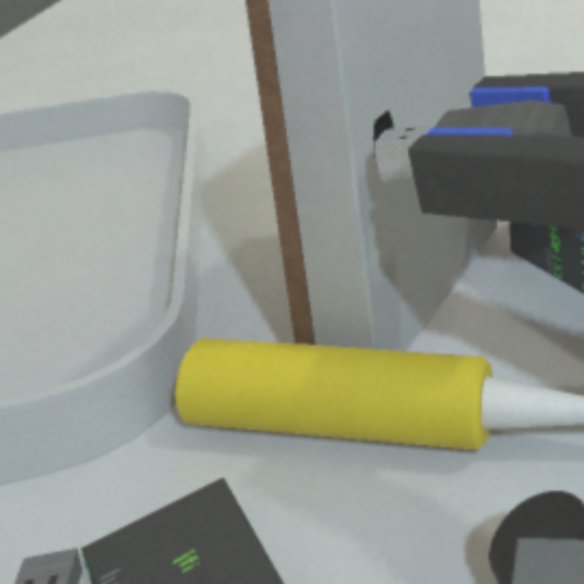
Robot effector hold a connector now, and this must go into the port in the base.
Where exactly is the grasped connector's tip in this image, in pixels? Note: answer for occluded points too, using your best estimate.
(384, 154)
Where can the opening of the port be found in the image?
(383, 133)
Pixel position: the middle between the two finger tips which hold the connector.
(455, 139)
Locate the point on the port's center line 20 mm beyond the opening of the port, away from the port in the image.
(475, 142)
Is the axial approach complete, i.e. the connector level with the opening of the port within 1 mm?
no
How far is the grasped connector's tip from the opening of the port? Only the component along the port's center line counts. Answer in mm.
5.0 mm
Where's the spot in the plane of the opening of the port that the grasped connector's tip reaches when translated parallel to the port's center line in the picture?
(361, 151)
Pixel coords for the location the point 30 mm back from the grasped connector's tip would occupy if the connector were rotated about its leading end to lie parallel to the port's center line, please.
(533, 170)
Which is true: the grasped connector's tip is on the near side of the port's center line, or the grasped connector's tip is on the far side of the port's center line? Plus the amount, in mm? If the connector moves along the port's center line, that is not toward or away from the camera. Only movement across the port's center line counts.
near side, 8.2 mm
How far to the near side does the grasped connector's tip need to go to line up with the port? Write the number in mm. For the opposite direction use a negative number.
-8.2
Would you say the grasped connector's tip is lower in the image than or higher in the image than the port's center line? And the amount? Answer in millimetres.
lower, 4.0 mm
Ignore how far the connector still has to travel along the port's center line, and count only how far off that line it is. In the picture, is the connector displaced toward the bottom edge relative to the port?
Yes
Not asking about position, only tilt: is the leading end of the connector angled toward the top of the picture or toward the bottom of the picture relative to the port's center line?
down
